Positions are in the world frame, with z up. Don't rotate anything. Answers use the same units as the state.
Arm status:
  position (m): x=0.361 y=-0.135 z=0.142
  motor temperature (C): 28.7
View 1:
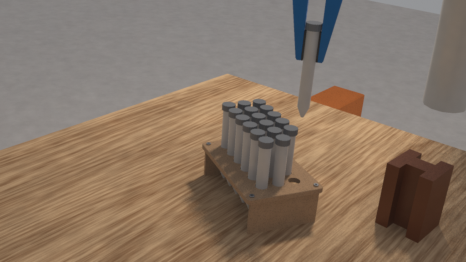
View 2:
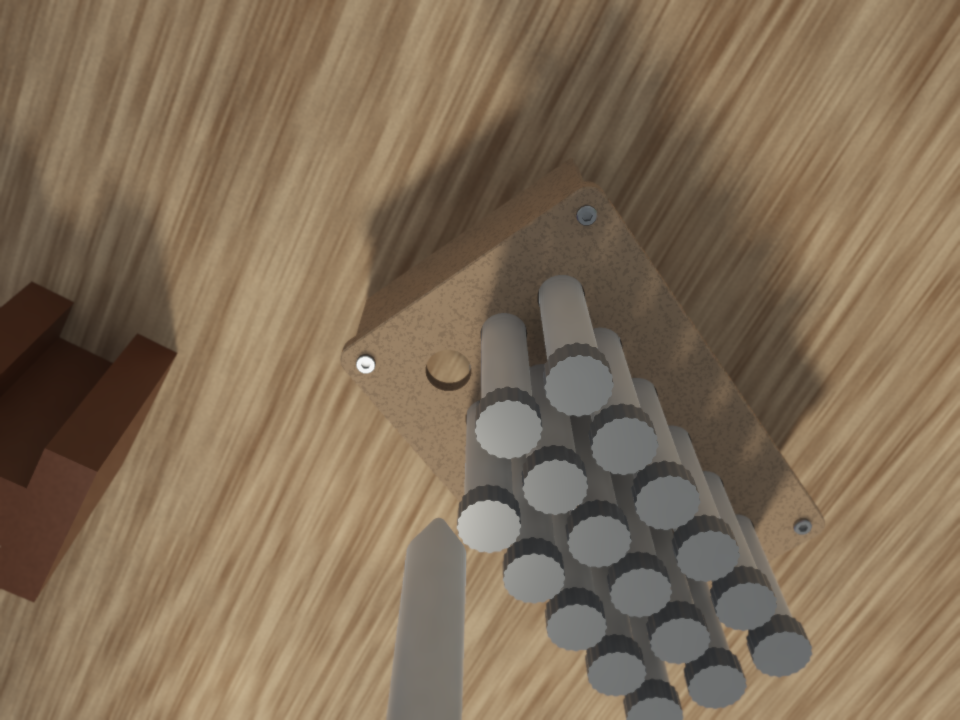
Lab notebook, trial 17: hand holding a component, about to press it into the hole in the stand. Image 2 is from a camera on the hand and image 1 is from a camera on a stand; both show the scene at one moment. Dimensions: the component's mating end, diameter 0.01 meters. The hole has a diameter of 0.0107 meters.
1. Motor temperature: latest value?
28.7 C
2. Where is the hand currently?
x=0.361 y=-0.135 z=0.142
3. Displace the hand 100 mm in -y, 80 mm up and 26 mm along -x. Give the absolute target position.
x=0.335 y=-0.235 z=0.222
